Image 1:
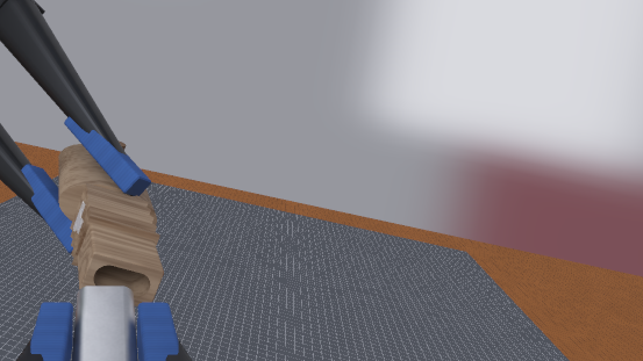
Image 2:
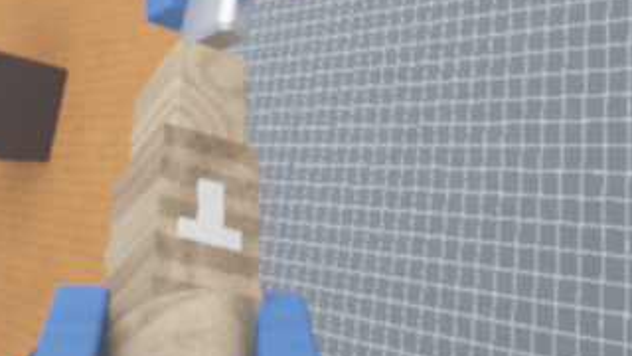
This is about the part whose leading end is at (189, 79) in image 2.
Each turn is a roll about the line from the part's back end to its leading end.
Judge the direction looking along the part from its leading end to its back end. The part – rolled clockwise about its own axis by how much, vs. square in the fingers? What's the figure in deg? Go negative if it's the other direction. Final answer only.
-22
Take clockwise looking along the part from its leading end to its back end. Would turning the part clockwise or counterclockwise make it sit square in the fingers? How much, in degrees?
clockwise, 22 deg
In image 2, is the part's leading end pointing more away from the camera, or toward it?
away
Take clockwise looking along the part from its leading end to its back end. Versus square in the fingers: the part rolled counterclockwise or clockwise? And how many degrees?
counterclockwise, 22 deg
